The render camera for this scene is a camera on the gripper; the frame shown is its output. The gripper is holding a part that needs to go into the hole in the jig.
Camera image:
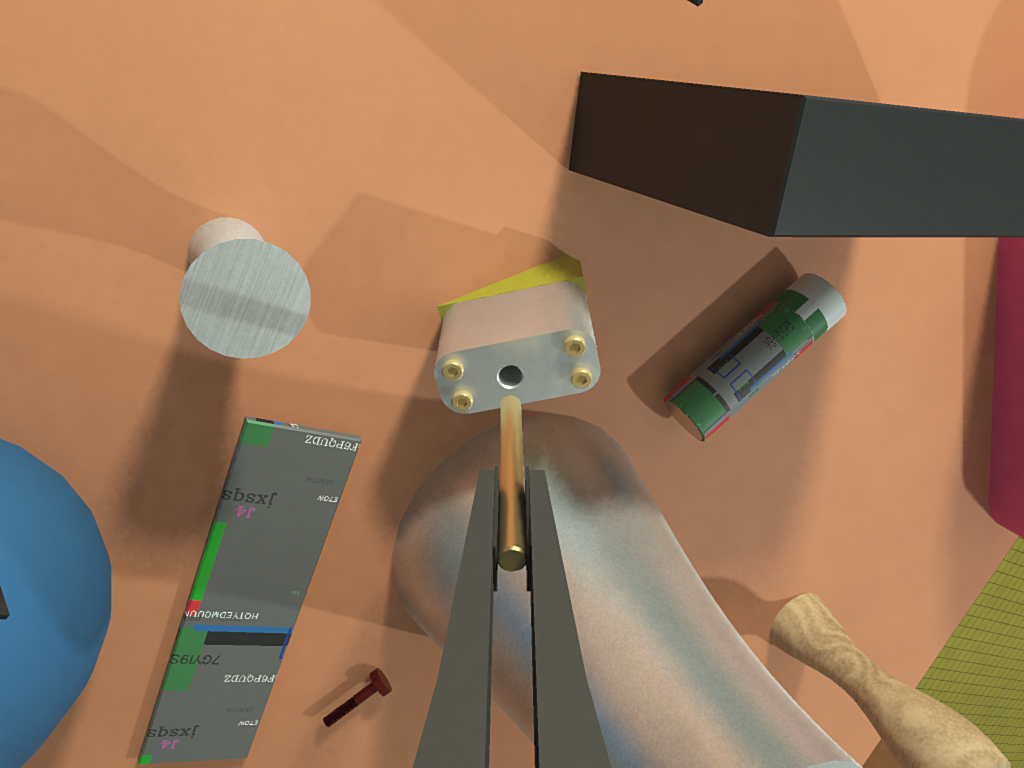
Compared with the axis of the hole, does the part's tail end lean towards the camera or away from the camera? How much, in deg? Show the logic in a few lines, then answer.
Leading end at (510, 404)
50 mm back along its center line: (511, 510)
If it were straight, that would be at (510, 544)
The difference has a component of 32.2 px towards the camera
At about 3.94 px/mm, that's 32.2 / 3.94 = 8.2 mm
Its tail end leans asin(8.2 / 50) = 9° that way, so its leading end points away from the camera
=> towards, 9 degrees
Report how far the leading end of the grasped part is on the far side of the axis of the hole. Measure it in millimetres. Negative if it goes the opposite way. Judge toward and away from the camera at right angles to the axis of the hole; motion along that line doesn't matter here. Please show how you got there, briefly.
Leading end at (510, 404), hole at (510, 376)
Gap along the axis ≈ 14.8 mm
Pushed straight in, it lands at (510, 374)
Its miss has a component of 2.7 px towards the camera
Scale that way ≈ 3.21 px/mm
Offset = 2.7 / 3.21 = 0.8 mm
=> -0.8
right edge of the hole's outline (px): (522, 376)
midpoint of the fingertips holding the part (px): (511, 488)
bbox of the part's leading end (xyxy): [500, 394, 521, 413]
